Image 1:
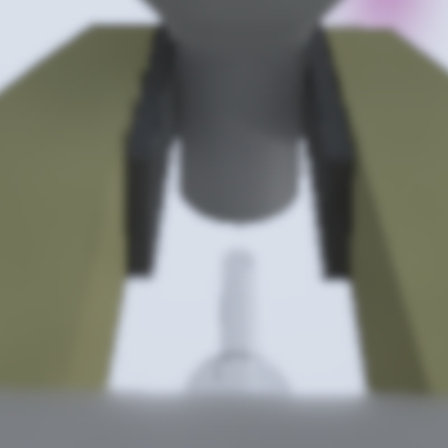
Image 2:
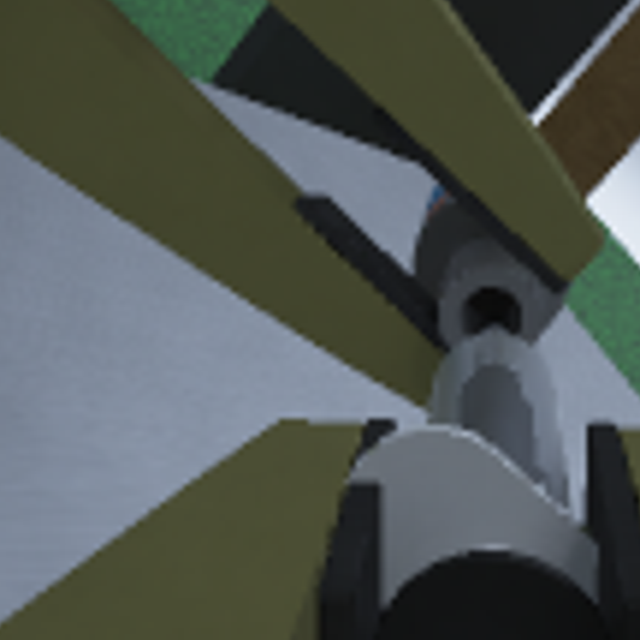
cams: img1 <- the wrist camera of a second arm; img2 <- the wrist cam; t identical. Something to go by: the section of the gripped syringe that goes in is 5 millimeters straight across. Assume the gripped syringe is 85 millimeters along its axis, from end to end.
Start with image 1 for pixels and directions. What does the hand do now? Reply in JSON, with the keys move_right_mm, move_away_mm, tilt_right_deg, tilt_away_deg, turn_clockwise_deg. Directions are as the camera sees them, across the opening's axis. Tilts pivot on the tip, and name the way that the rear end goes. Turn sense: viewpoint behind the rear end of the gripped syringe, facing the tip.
{"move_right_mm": -0.1, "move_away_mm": -0.6, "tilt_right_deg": 0, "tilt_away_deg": 0, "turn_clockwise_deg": 0}
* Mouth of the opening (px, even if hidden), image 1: (238, 186)
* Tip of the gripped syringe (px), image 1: (238, 260)
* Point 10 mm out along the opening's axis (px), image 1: (238, 255)
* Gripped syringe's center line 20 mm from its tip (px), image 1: (237, 382)
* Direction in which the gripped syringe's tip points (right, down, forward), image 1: [0.00, -0.90, -0.44]
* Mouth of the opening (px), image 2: (490, 317)
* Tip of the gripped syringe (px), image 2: (494, 342)
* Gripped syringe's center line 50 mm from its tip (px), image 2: (493, 486)
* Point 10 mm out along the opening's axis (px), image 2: (490, 337)
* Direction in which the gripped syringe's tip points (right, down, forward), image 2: [0.04, -0.25, 0.97]
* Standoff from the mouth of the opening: 11.2 mm
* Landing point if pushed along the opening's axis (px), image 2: (494, 320)
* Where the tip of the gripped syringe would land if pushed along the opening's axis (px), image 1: (239, 183)
